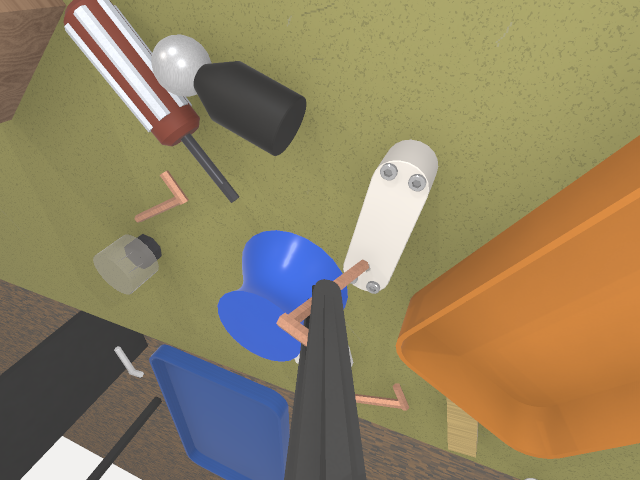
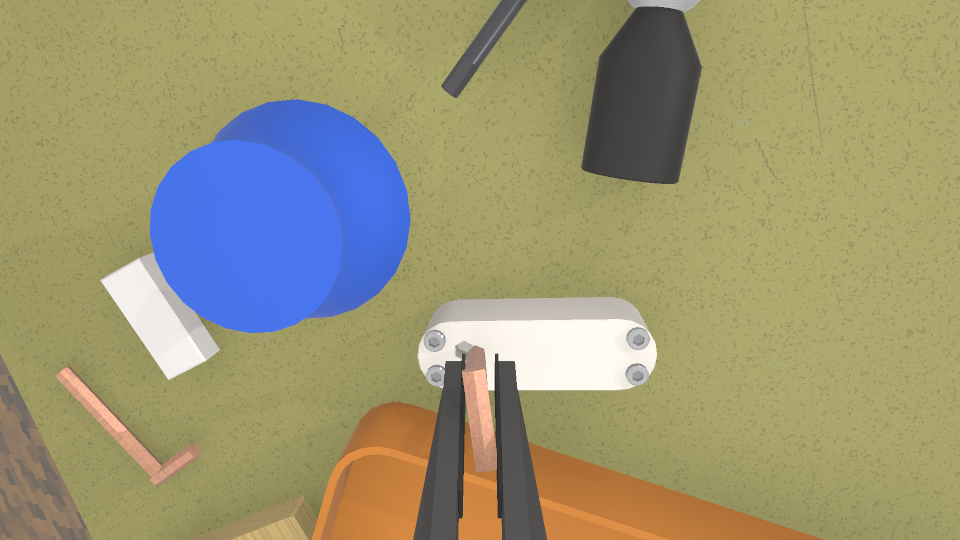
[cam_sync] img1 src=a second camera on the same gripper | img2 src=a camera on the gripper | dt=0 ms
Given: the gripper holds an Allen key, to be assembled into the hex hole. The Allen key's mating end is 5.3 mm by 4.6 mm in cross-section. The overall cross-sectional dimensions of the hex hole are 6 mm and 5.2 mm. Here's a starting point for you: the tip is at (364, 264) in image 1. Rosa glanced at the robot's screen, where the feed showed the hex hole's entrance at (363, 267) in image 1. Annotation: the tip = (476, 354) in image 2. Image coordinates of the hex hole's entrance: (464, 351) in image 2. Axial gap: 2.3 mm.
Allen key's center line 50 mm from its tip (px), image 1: (285, 325)
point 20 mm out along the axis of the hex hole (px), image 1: (348, 297)
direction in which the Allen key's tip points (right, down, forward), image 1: [0.61, -0.34, 0.72]
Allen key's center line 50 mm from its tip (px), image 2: (475, 383)
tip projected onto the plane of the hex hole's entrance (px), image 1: (366, 261)

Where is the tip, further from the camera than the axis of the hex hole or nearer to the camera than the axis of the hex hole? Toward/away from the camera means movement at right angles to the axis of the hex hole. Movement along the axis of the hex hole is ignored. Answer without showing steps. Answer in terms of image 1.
nearer

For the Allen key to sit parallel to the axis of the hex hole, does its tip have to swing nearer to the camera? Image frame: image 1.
yes

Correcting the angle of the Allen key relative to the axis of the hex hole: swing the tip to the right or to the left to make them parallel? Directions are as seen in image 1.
left
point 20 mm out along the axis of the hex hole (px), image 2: (456, 382)
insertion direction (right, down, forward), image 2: [0.08, -0.25, 0.96]

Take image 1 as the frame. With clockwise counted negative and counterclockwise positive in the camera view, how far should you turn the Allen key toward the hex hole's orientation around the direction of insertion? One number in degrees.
-6°

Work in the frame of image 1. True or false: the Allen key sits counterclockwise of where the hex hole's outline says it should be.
True.
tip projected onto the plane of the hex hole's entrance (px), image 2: (477, 351)

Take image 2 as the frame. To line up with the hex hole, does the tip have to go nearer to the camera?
no
